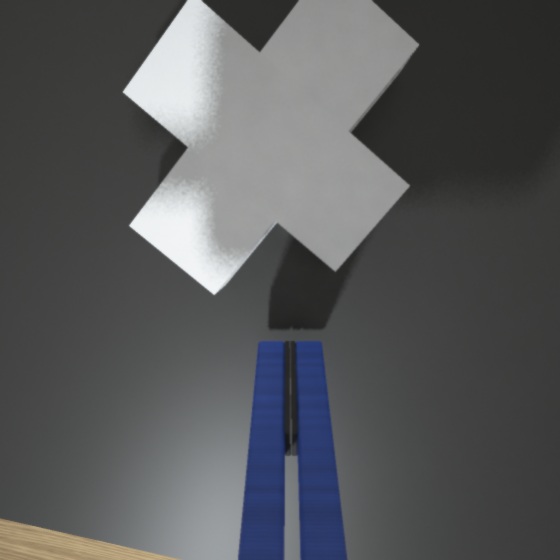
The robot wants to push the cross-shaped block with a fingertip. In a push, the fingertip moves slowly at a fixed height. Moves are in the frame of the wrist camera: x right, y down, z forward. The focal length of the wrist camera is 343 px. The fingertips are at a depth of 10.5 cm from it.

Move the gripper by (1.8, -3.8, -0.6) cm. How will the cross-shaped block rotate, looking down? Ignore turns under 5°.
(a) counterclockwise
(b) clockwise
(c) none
a

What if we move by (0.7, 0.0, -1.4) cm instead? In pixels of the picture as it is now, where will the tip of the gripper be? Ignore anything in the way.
(317, 363)
